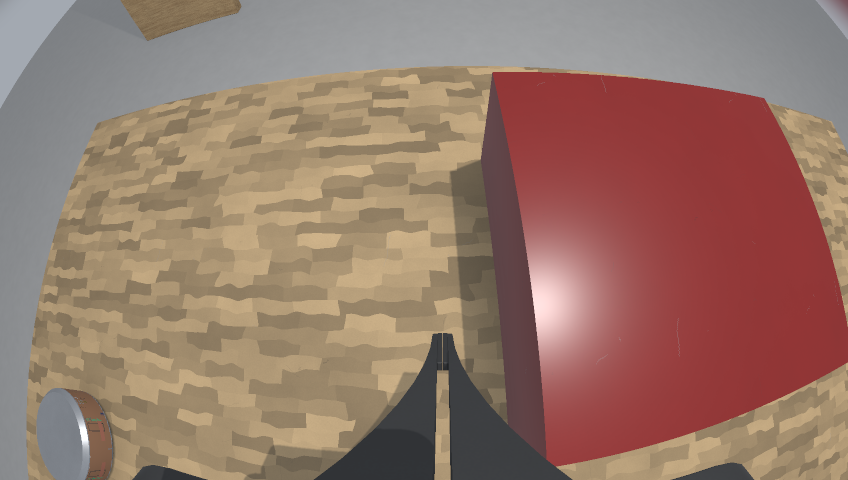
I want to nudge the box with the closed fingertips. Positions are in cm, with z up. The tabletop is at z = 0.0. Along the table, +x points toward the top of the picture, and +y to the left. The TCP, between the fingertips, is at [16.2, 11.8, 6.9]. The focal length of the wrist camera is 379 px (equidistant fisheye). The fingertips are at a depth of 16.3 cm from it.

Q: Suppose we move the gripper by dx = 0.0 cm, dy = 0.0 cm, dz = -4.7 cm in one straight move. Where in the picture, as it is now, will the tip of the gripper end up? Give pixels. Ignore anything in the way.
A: [442, 347]

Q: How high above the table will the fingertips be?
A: 2.2 cm

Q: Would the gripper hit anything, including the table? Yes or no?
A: No
